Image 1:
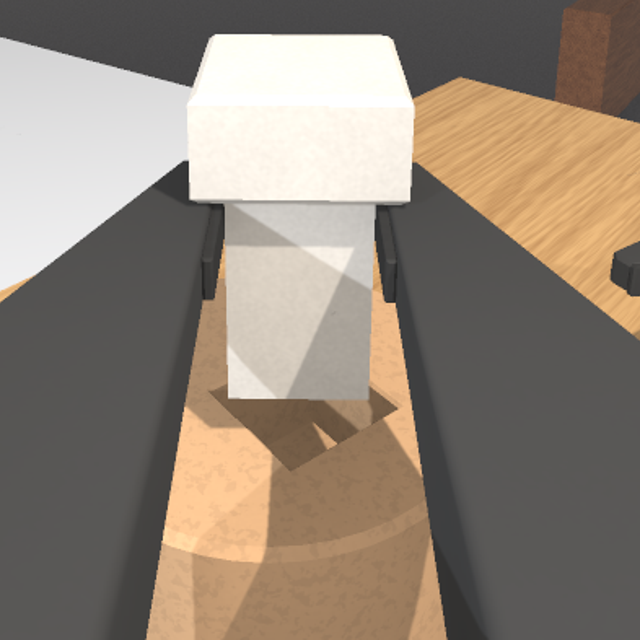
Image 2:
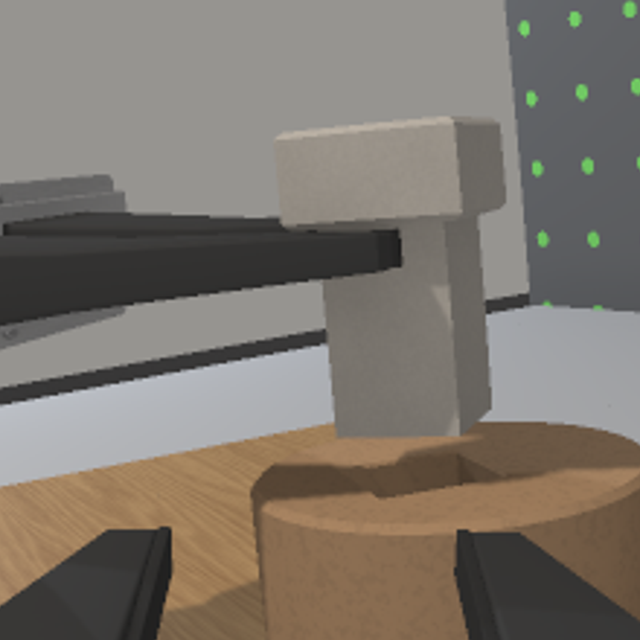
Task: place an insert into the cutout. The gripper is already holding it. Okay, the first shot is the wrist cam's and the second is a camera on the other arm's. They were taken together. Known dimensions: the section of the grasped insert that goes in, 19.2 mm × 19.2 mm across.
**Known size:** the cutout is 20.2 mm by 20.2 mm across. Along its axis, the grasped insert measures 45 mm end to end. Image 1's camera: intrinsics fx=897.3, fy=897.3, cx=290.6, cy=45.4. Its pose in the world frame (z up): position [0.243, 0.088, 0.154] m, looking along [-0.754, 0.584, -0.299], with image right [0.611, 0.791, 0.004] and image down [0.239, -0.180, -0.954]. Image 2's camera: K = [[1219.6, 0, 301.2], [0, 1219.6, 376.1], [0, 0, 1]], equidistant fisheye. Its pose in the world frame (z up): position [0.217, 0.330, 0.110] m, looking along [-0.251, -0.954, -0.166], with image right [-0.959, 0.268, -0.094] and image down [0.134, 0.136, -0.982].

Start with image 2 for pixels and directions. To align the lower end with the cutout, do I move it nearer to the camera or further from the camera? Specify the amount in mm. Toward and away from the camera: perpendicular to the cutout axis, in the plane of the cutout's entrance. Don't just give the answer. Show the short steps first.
Image 2: lower end at (416, 422), cutout at (421, 472)
Image 1: lower end at (298, 355), cutout at (303, 397)
Let g be the gap along the axis, d the offset away from image 2's camera, and s the offset to the right in image 2
s ≈ -0.2 mm
In image 2 it looks 7.7 mm out along the axis: 0.97 g + 0.25 d = 7.7
In image 1 it looks -0.7 mm across the axis (right is positive): -0.95 d - 0.32 s = -0.7
Solving: g = 7.7 mm, d = 0.8 mm
So: Nearer, 0.8 mm

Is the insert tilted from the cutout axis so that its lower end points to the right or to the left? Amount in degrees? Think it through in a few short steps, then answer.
Lower end at (416, 422)
30 mm back along its center line: (400, 227)
If it were straight, that would be at (400, 227)
The difference has a component of 0.0 px to the left
At about 6.66 px/mm, that's 0.0 / 6.66 = 0.0 mm
Its rear end leans asin(0.0 / 30) = 0° that way
So: 0 degrees

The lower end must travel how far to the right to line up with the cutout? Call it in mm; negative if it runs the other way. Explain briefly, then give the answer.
Lower end at (416, 422), cutout at (421, 472)
Gap along the axis ≈ 7.7 mm
Pushed straight in, it lands at (420, 471)
Its miss has a component of 1.4 px to the left
Scale that way ≈ 6.47 px/mm
Offset = 1.4 / 6.47 = 0.2 mm
So: 0.2

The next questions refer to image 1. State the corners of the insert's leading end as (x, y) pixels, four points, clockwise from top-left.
(237, 316), (360, 317), (368, 400), (228, 398)

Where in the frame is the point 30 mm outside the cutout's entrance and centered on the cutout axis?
(304, 217)

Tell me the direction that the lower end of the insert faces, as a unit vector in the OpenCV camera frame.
[0.00, 0.95, 0.30]

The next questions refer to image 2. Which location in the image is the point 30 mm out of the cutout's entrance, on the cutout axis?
(406, 278)

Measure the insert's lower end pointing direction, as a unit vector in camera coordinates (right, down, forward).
[0.09, 0.98, 0.17]

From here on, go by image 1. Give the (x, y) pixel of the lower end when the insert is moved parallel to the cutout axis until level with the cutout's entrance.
(298, 399)
